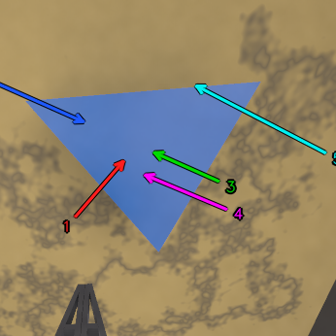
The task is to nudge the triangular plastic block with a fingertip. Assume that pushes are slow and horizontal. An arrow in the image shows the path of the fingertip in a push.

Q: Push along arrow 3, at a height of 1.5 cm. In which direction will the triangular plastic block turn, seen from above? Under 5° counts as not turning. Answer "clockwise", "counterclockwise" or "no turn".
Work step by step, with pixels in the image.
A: The push goes from [218, 181] to [154, 152].
In the image, it goes mostly left.
The center of mass is at [140, 147].
The push's line passes through the center of mass.
Pushing left, through the center of mass, slides it with almost no turn.
Answer: no turn
